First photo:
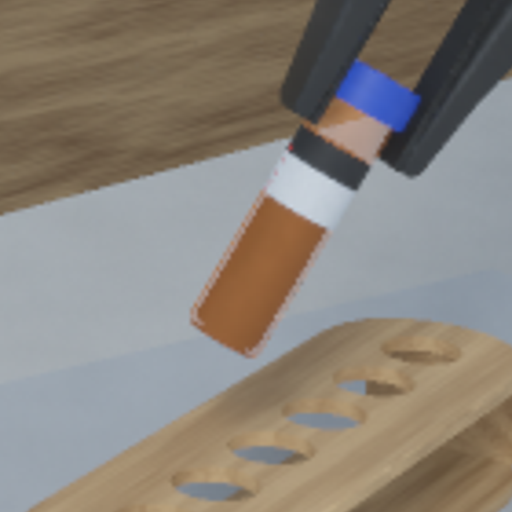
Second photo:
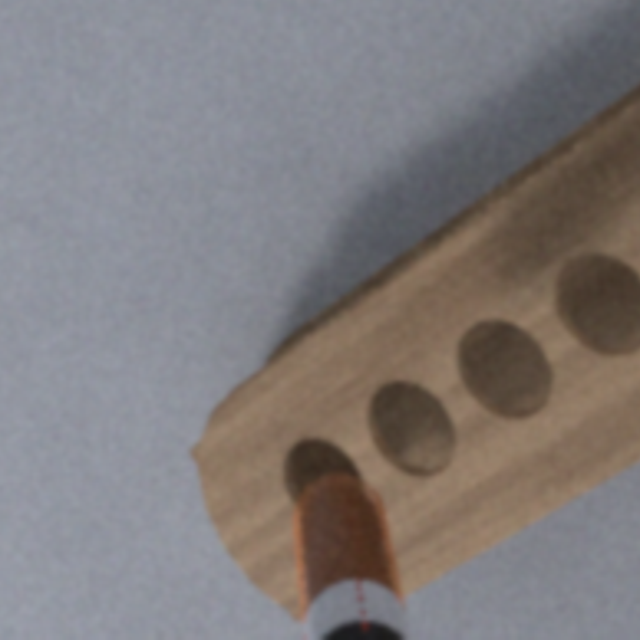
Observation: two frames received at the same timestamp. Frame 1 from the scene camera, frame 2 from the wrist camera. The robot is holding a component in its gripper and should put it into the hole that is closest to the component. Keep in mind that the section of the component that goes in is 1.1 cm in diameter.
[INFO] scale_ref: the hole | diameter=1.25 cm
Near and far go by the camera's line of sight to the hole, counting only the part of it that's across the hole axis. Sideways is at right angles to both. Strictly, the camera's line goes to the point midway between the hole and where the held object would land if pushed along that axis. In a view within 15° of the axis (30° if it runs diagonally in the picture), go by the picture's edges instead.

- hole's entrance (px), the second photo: (410, 428)
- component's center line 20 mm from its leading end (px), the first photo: (296, 212)
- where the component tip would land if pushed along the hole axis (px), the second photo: (403, 429)
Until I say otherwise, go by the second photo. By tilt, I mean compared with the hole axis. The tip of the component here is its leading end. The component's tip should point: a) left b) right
b
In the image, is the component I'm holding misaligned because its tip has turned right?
No
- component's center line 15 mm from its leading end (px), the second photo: (351, 598)
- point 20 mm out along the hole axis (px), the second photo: (349, 510)
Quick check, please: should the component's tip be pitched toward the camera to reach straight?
Yes
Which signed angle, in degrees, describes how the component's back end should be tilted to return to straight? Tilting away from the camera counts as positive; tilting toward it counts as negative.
+18°
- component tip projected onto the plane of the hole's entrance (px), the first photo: (210, 485)
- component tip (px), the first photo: (220, 339)
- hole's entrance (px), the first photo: (216, 483)
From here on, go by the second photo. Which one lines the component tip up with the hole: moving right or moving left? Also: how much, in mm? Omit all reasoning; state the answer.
1 mm right
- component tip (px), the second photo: (338, 514)
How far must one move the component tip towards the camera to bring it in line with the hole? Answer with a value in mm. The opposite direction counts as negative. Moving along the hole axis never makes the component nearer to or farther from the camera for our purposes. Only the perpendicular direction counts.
1
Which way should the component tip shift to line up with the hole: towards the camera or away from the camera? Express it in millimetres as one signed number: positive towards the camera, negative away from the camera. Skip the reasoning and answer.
1
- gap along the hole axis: 21 mm
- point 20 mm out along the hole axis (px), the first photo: (226, 345)
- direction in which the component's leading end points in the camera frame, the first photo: [-0.51, 0.86, 0.04]
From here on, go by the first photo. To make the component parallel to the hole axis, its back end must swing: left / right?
left
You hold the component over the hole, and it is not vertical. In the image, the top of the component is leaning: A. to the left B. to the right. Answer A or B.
B
